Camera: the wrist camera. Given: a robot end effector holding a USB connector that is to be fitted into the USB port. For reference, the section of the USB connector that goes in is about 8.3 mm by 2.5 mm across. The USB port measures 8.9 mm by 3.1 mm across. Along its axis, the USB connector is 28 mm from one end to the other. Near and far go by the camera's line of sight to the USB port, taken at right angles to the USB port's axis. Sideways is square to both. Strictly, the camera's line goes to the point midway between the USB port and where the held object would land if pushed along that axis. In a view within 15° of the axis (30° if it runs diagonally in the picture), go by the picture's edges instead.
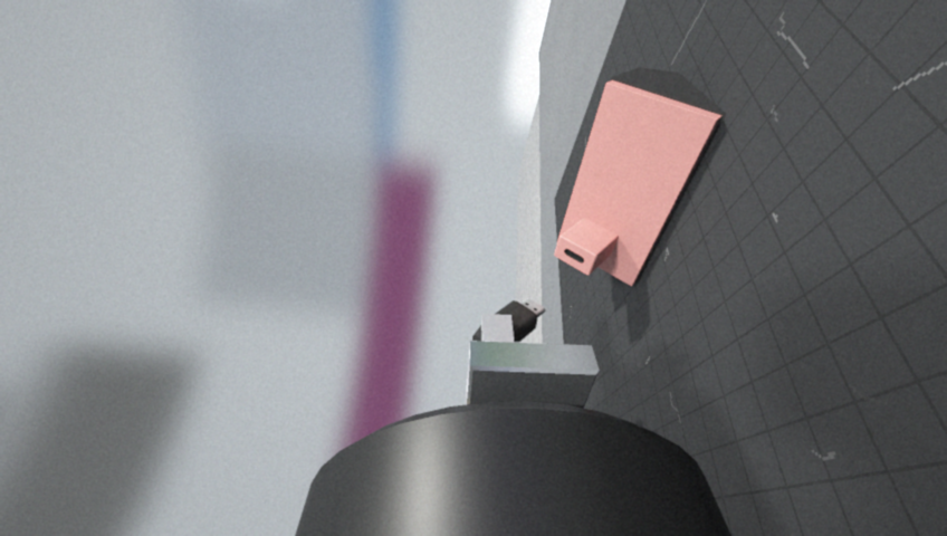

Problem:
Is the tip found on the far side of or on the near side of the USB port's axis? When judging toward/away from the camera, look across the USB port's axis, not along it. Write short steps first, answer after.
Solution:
Tip at (536, 304), USB port at (574, 255)
Gap along the axis ≈ 24.8 mm
Pushed straight in, it lands at (572, 273)
Its miss has a component of 12.9 px to the far side
Scale that way ≈ 1.98 px/mm
Offset = 12.9 / 1.98 = 6.5 mm
Final answer: far side

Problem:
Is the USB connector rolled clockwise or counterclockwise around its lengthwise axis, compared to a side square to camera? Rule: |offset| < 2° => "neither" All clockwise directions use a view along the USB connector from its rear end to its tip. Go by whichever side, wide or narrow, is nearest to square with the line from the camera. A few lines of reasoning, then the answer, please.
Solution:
Across its tip, its midline runs from (527, 299) to (545, 310)
Square to the camera, that would run from (528, 295) to (543, 314)
So it's rolled about 28° counterclockwise
Final answer: counterclockwise

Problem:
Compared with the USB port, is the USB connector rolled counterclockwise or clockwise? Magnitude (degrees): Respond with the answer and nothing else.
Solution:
counterclockwise, 4°

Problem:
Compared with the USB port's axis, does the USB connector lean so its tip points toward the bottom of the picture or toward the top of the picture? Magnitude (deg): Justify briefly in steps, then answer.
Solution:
Tip at (536, 304)
10 mm back along its center line: (518, 318)
If it were straight, that would be at (519, 319)
The difference has a component of 1.3 px toward the top of the picture
At about 2.99 px/mm, that's 1.3 / 2.99 = 0.4 mm
Its rear end leans asin(0.4 / 10) = 2° that way, so its tip points toward the bottom of the picture
Final answer: down, 2°

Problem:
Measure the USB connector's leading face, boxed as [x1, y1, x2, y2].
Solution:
[527, 297, 545, 312]

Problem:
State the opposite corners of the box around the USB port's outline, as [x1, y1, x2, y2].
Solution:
[564, 248, 584, 263]

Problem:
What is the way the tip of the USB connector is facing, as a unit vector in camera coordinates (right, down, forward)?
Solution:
[0.69, -0.41, 0.60]
